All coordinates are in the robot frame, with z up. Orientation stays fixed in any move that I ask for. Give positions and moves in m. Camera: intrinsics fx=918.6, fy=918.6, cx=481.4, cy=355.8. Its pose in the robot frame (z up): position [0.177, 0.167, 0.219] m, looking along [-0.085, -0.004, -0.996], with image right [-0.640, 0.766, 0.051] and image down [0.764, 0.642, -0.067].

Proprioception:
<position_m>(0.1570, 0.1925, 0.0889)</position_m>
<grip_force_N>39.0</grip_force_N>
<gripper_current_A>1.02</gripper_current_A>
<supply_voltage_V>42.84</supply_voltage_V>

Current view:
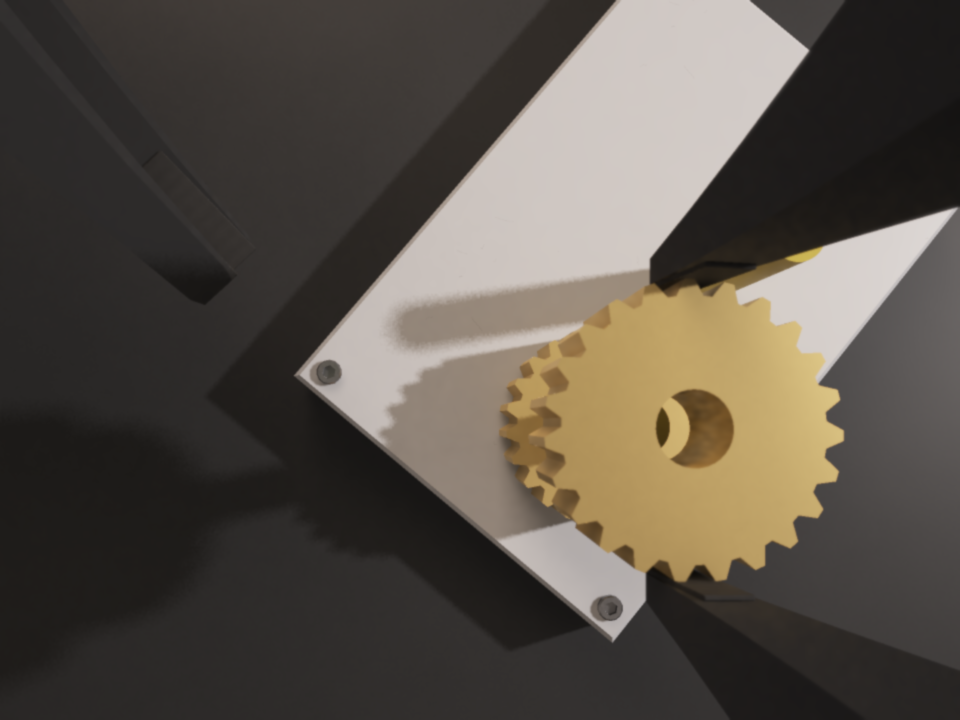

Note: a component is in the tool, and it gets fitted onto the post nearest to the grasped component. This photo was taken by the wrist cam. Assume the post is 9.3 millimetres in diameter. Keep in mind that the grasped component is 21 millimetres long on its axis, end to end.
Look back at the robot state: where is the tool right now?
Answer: (0.1570, 0.1925, 0.0889)
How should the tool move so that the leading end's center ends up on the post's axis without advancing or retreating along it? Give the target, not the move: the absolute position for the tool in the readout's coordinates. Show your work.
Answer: Now at (0.1570, 0.1925, 0.0889)
Move by (0.0001, -0.0002, 0.0000)
x: 0.1570 + 0.0001 = 0.1571
y: 0.1925 - 0.0002 = 0.1923
z: 0.0889 + 0.0000 = 0.0889
So: (0.1571, 0.1923, 0.0889)
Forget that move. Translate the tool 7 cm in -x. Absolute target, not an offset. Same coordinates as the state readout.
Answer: (0.0870, 0.1925, 0.0889)
